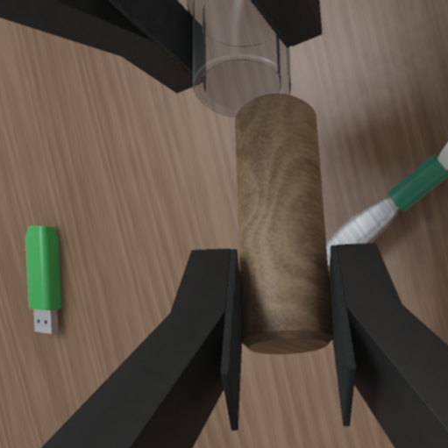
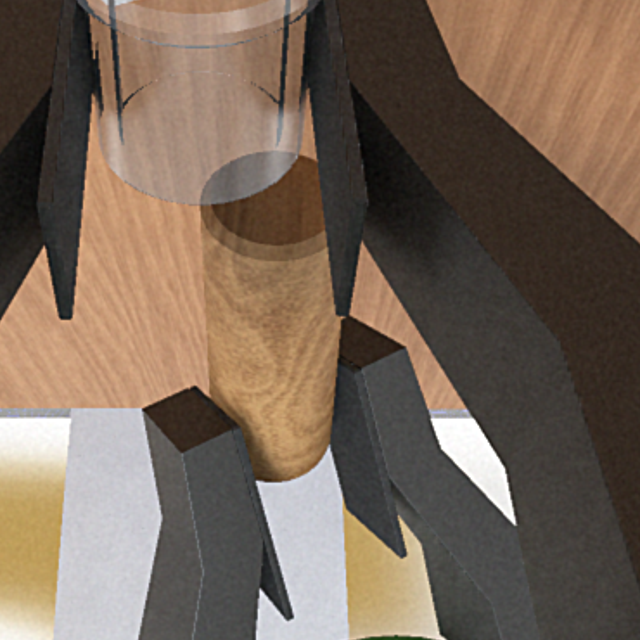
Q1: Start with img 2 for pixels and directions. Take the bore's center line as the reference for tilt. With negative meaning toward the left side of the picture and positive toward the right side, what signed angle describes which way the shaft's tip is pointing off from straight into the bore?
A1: -1.7°

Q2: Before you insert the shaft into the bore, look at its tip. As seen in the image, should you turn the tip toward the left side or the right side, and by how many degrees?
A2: The right side, 1.7 degrees

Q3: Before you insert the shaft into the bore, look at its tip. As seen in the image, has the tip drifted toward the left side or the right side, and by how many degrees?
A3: The left side, 1.7 degrees

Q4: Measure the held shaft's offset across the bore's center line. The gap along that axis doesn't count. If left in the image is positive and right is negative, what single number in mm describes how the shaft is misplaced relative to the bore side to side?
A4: -9 mm

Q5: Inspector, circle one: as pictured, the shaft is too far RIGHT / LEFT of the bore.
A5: Right
